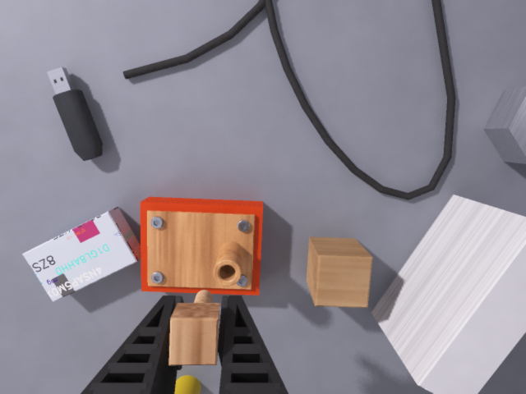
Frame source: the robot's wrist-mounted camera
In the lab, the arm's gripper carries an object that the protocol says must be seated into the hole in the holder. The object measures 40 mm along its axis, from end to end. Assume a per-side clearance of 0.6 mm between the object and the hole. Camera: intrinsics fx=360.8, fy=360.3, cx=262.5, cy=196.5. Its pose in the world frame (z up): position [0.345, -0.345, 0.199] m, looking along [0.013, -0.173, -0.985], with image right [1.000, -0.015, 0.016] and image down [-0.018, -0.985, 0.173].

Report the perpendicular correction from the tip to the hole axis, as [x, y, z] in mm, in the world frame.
[6.4, -1.0, 0.0]

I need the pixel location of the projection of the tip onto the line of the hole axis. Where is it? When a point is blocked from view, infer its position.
(221, 300)

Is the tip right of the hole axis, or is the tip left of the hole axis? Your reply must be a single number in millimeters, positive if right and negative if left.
-6.4

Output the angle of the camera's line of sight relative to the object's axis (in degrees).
17°

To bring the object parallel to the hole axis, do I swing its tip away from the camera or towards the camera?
Towards

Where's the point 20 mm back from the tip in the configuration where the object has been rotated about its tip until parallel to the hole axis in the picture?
(195, 326)

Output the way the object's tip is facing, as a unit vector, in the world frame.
[-0.08, -0.16, -0.98]

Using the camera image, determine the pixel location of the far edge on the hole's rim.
(225, 281)

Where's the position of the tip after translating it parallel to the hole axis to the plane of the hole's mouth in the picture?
(212, 271)

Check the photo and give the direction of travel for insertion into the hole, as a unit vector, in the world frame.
[0.00, 0.00, -1.00]

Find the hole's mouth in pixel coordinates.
(227, 273)

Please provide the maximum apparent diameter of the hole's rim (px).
17 px

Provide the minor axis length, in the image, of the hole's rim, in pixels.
16 px

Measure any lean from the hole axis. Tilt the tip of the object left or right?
Right

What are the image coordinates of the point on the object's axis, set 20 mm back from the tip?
(199, 316)

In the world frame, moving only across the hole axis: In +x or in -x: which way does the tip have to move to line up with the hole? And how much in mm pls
+x, 6.4 mm

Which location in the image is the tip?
(204, 298)
